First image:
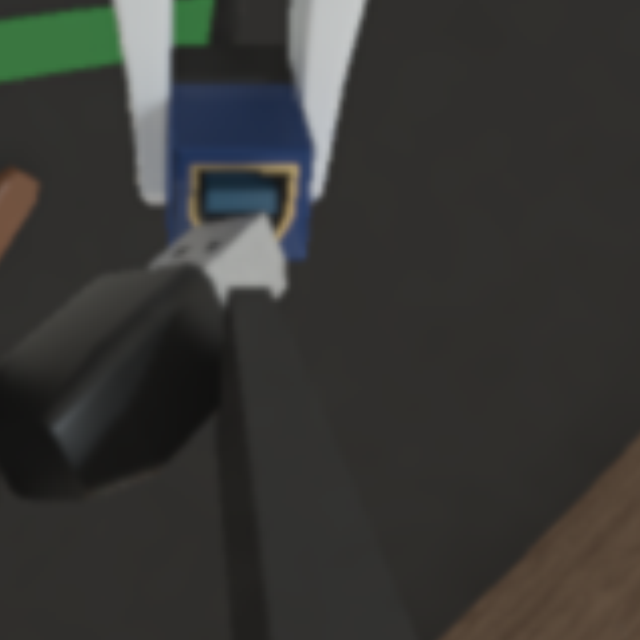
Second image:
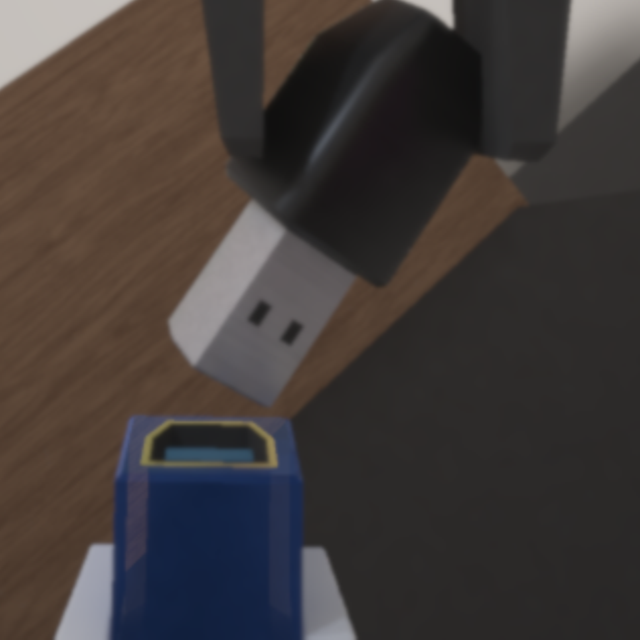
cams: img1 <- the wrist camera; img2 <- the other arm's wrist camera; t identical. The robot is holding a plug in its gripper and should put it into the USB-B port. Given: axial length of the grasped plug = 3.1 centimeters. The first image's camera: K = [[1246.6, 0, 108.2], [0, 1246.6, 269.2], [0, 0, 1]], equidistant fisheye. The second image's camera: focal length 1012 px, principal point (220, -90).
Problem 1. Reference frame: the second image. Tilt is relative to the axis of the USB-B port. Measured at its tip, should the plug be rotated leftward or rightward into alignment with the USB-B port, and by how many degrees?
Rightward, 34.7°
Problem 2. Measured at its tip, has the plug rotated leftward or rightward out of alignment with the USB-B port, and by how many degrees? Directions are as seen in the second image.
Leftward, 34.7°
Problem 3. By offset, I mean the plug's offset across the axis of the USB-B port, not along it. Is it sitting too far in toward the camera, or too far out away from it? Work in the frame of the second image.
Too far out away from it
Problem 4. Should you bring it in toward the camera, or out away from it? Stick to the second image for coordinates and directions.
In toward the camera
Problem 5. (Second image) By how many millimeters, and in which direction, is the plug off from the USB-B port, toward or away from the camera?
1.8 mm away from the camera
